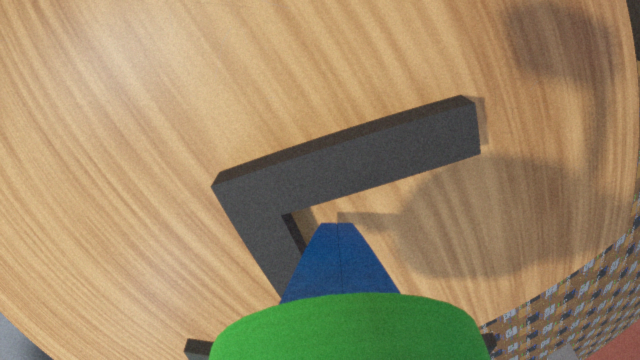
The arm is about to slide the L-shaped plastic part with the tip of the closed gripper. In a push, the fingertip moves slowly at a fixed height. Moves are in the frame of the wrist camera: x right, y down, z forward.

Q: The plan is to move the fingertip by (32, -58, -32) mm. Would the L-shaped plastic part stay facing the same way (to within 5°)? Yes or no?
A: No

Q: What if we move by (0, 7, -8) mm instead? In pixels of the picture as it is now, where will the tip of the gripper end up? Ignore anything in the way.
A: (337, 246)

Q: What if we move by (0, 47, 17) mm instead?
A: (333, 305)
